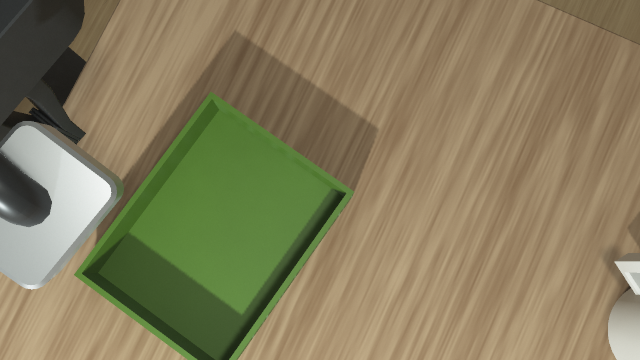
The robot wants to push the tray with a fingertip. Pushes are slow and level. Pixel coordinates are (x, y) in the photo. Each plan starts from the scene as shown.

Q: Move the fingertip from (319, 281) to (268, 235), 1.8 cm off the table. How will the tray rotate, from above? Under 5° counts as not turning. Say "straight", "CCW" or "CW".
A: CCW

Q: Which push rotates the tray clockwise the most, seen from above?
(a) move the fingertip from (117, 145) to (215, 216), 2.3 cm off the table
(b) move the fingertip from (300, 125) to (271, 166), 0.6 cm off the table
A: (a)

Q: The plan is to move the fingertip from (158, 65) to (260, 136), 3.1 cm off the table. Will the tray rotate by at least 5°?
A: Yes.
